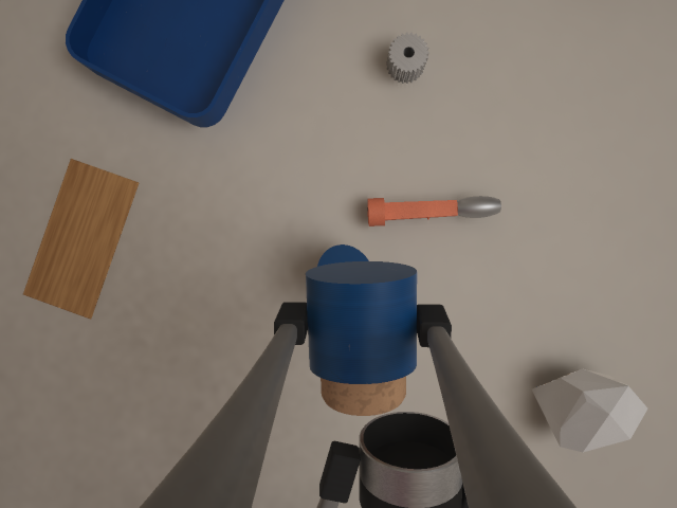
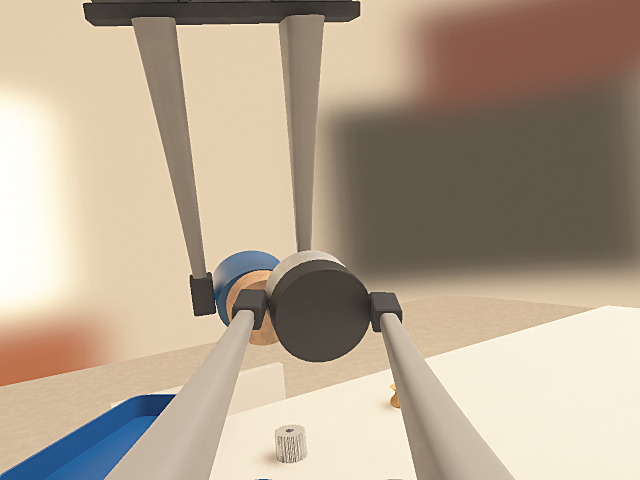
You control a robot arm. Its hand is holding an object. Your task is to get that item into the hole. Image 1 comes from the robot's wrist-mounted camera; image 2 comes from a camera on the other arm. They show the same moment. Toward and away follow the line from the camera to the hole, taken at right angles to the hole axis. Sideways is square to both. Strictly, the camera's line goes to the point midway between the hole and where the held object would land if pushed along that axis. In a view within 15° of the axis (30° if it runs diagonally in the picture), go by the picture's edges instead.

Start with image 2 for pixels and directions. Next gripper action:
Move the object 19 mm right and 3 mm towards the camera. Then push it straight in.

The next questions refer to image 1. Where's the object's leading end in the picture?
(363, 395)

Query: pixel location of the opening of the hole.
(411, 438)

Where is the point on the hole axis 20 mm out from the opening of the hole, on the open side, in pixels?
(412, 385)

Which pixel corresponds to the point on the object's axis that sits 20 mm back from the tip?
(362, 342)

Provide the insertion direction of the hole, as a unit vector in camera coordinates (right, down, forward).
[0.01, 0.97, 0.24]

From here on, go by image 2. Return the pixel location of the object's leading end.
(265, 313)

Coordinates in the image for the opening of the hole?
(308, 293)

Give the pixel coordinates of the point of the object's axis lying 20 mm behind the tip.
(258, 297)

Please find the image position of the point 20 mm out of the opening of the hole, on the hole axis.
(297, 277)

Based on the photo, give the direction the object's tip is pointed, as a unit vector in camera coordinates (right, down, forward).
[0.28, 0.22, -0.94]

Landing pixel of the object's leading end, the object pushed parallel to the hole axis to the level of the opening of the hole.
(270, 323)

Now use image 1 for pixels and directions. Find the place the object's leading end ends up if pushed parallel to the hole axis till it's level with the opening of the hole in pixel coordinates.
(363, 421)

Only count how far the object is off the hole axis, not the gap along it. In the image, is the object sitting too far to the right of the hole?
No

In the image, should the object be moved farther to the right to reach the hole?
Yes
